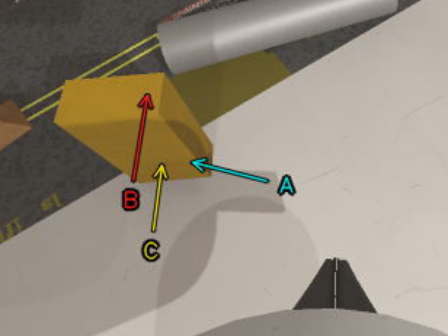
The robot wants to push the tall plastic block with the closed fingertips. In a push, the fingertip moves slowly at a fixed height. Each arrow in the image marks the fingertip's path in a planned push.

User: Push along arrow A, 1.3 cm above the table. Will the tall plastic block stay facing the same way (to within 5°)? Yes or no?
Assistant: Yes
